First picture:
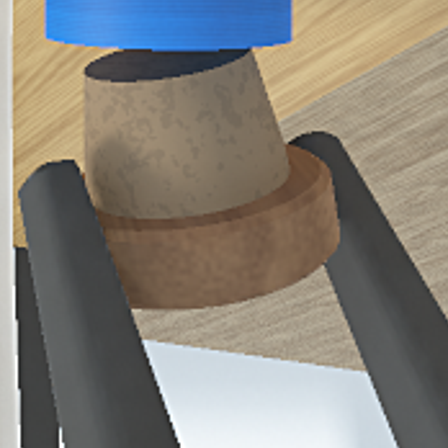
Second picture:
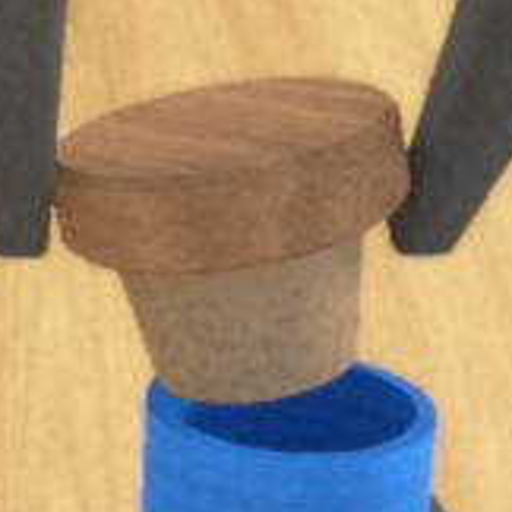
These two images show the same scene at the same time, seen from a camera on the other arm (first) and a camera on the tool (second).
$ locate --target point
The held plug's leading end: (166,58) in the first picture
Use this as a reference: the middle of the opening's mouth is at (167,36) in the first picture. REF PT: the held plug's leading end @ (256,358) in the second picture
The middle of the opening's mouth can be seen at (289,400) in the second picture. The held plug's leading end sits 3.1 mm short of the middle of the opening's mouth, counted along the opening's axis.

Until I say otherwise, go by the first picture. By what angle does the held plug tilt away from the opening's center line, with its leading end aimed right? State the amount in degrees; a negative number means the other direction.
-9.3

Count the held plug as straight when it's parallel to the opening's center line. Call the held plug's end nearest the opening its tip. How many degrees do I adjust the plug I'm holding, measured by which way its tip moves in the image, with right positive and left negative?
9.3°

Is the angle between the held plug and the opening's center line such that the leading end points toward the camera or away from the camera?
Toward

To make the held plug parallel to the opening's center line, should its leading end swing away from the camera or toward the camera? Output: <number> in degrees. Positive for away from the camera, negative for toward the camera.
+6.8

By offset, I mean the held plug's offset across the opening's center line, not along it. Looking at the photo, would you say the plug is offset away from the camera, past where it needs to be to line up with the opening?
Yes

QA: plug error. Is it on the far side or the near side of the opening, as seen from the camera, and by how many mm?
Far side, 5 mm
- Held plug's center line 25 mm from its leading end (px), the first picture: (198,250)
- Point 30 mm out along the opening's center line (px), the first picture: (166,285)
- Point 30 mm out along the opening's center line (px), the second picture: (308,111)
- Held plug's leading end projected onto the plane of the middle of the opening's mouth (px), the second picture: (254,386)
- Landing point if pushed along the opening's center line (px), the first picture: (166,33)

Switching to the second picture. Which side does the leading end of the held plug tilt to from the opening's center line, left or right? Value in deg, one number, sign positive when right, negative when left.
+11.2

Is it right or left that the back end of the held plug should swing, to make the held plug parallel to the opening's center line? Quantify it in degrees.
Right, 11.2°
